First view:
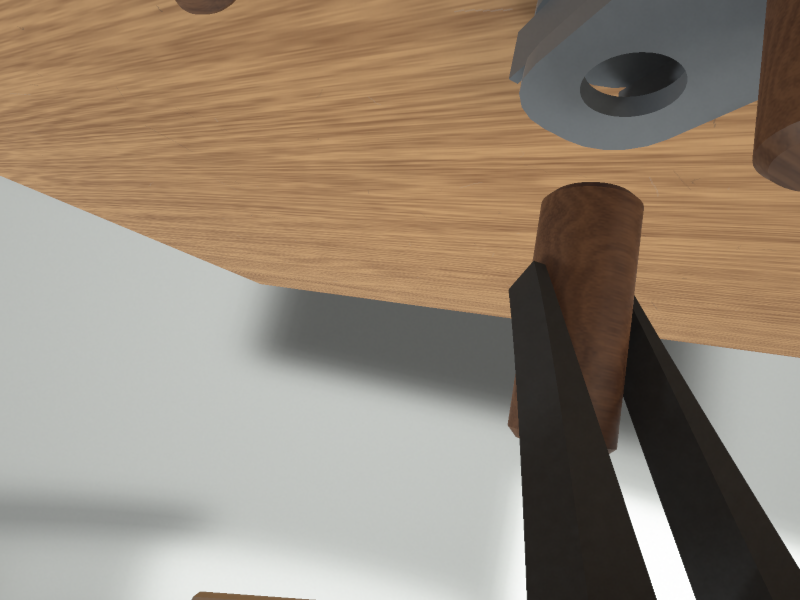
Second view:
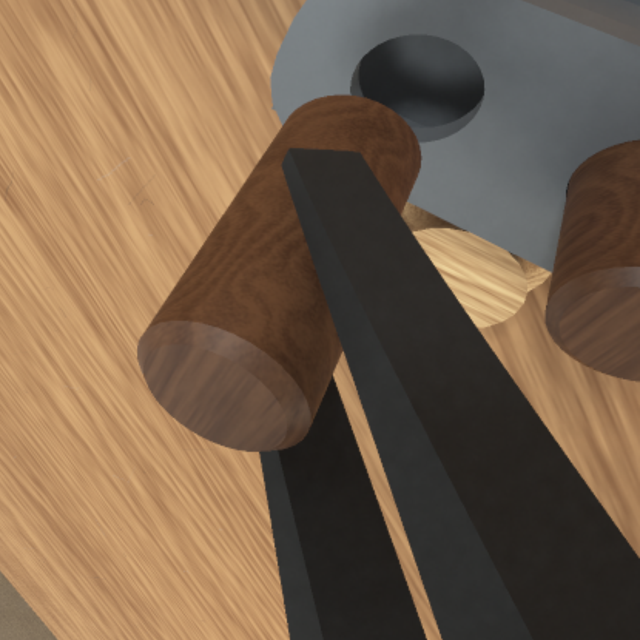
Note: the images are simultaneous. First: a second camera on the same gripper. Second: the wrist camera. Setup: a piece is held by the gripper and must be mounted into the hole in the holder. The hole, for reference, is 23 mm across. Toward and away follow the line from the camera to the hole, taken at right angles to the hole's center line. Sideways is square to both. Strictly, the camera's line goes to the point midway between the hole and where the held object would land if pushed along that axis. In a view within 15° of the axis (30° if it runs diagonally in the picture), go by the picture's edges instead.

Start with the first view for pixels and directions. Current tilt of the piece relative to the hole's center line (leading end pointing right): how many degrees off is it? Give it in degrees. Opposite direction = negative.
-1
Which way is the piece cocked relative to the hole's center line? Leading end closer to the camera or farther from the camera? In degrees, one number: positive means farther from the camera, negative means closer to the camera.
-1
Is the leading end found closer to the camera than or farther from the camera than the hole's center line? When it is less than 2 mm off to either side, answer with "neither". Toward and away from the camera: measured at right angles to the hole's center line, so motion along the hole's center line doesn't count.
Farther
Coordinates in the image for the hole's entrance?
(630, 87)
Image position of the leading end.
(591, 199)
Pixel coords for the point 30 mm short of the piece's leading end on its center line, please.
(575, 322)
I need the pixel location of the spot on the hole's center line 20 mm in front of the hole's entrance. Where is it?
(619, 163)
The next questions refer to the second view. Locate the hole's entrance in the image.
(413, 91)
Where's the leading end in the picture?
(349, 147)
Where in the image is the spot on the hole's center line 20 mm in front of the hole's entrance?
(387, 144)
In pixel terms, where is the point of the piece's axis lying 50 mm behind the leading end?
(234, 357)
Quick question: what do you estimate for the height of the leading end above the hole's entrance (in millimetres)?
28.1 mm
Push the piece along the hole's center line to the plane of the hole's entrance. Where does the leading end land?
(391, 72)
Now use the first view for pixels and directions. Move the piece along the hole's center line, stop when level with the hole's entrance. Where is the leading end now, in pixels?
(607, 95)
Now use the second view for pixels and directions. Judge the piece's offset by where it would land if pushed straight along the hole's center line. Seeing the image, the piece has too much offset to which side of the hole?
The left
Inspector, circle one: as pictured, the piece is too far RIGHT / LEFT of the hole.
Left
